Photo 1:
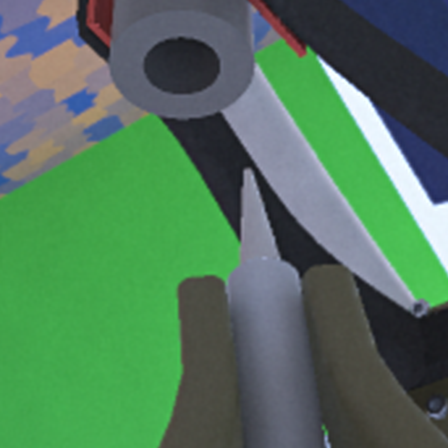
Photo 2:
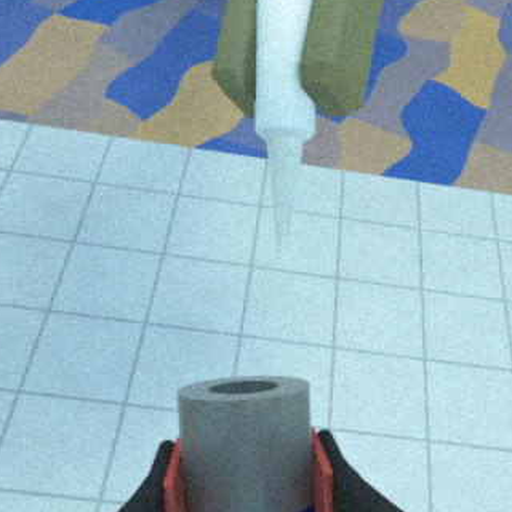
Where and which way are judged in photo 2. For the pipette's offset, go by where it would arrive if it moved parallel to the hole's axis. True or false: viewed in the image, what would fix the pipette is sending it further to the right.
False

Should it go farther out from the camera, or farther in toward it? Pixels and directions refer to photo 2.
Farther out from the camera, 5.7 mm.

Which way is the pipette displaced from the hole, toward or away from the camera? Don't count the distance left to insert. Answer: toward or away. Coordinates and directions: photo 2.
toward

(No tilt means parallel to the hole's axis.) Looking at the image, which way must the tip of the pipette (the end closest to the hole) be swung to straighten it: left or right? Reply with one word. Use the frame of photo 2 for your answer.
right
